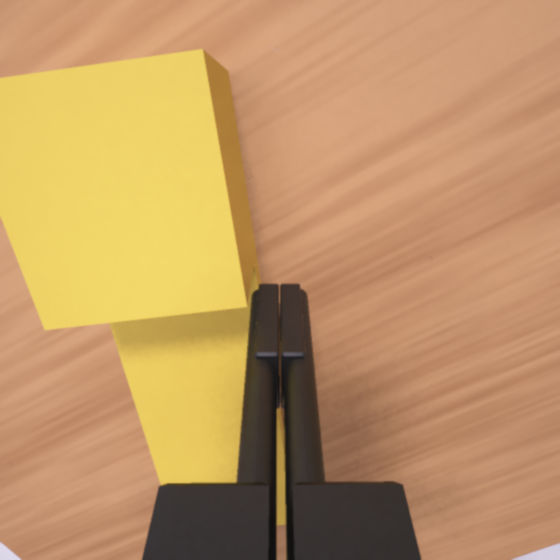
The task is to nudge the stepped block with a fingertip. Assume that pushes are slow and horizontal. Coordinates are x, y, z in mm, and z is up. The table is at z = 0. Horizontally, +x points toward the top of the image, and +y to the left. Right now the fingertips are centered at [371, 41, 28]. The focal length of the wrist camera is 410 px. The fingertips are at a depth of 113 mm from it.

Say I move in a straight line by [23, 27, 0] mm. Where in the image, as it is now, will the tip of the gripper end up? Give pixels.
[172, 229]

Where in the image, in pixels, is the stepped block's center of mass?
[175, 291]

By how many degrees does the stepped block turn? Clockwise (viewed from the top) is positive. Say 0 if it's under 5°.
-20
